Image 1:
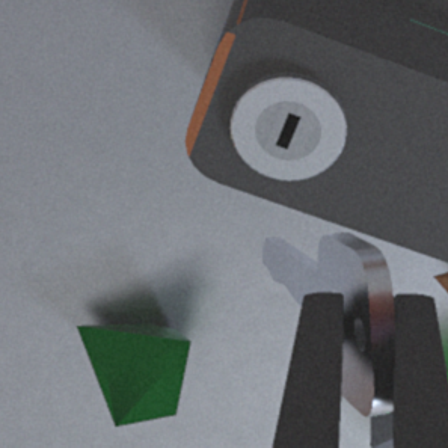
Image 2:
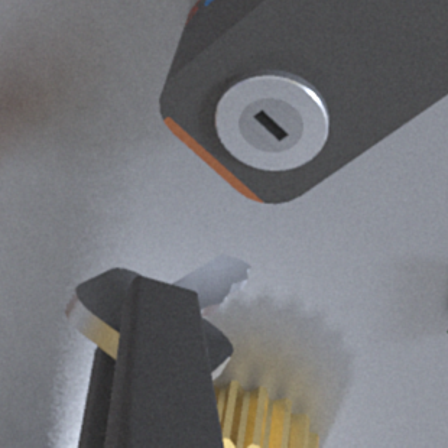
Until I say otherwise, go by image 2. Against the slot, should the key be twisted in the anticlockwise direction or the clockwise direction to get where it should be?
clockwise
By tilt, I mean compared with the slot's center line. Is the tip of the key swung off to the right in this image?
Yes.
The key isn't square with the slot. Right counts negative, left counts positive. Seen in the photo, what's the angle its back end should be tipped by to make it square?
-14°
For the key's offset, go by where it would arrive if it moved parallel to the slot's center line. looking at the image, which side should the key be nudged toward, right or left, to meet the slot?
right
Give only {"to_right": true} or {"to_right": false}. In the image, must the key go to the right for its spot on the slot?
{"to_right": true}
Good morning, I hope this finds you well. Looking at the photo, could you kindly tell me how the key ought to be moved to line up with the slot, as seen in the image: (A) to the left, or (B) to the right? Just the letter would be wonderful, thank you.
B
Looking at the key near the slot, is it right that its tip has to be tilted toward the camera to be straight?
Yes
